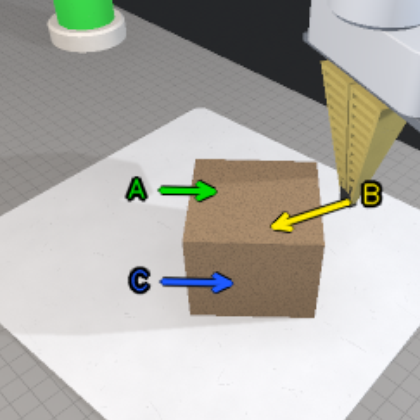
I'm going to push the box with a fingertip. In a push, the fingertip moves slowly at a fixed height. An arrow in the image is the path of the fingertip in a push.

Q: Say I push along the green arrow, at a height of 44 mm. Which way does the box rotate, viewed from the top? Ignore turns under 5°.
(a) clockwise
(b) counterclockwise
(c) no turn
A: a
